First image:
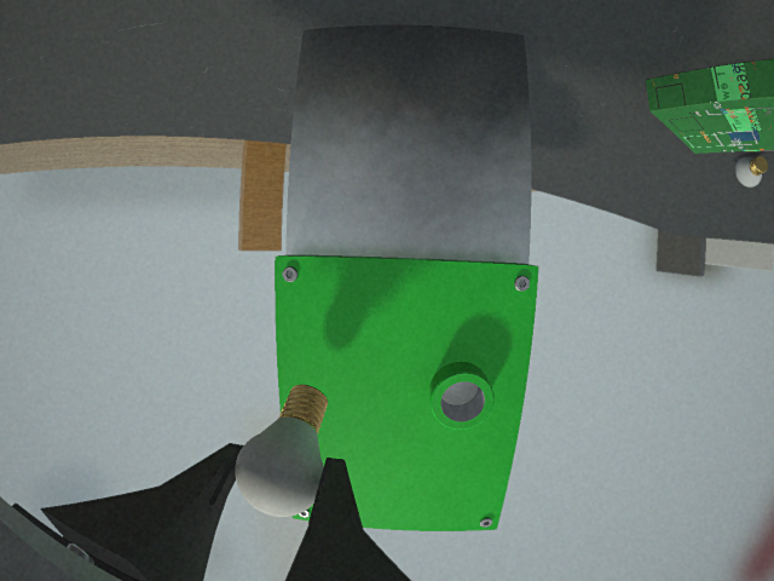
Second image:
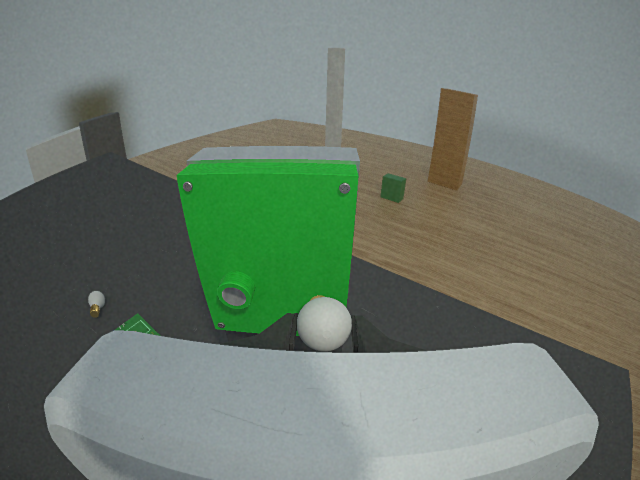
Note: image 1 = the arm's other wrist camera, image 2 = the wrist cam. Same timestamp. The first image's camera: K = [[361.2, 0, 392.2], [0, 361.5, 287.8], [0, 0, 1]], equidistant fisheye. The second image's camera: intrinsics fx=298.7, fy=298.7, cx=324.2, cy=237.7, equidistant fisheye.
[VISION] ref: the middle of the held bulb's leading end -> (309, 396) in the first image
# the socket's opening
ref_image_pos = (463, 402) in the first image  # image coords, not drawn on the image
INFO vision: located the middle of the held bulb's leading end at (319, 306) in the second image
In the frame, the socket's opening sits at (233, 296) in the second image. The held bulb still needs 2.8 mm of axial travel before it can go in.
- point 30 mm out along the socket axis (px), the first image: (479, 458)
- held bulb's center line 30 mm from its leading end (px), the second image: (325, 327)
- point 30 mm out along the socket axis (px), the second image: (218, 341)
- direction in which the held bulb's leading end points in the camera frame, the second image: [-0.09, -0.07, 0.99]
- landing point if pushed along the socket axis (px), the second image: (319, 302)
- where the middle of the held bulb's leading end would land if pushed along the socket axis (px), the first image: (312, 392)
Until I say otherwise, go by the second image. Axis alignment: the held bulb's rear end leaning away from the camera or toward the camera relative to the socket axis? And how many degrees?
toward, 29 degrees
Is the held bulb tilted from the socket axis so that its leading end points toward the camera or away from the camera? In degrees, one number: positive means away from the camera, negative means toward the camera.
29
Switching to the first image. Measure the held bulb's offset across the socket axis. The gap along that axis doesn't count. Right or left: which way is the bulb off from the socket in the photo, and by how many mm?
Left, 44.6 mm
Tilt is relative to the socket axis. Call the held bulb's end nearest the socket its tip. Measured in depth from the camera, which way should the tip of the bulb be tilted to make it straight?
Away from the camera
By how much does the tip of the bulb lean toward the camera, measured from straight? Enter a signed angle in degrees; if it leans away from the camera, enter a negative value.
29°
